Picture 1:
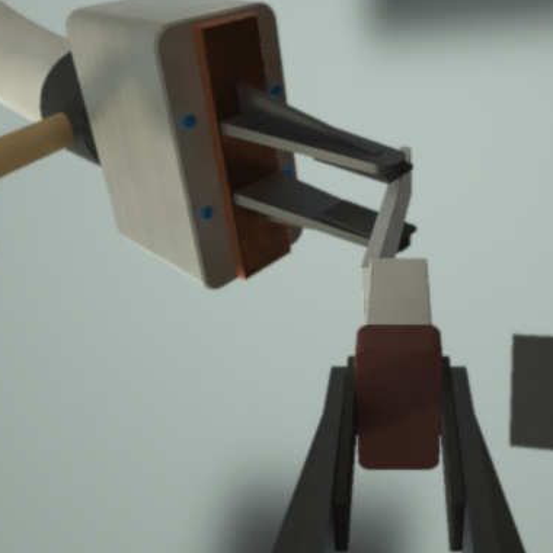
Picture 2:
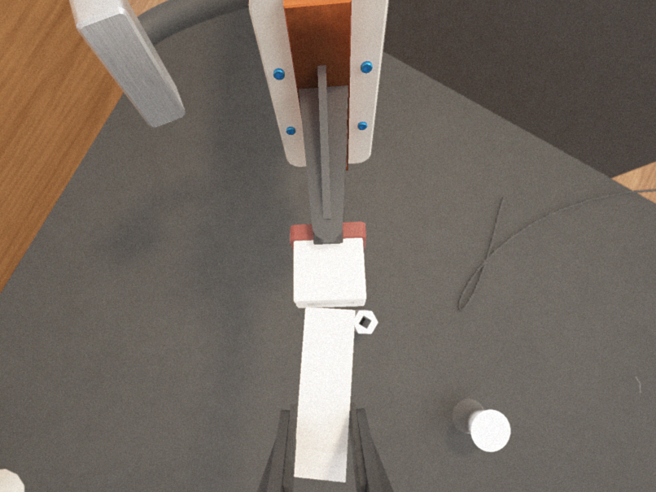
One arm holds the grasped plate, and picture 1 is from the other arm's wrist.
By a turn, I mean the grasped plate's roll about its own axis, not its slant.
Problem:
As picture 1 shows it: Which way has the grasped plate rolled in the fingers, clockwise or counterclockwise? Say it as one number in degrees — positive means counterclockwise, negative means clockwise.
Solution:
-3.5
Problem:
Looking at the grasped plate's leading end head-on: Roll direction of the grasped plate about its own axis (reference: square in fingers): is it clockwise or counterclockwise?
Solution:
Clockwise
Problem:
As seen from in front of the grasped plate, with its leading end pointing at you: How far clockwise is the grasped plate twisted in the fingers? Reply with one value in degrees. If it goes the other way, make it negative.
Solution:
3.5
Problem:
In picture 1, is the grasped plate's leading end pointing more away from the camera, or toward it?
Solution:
Toward
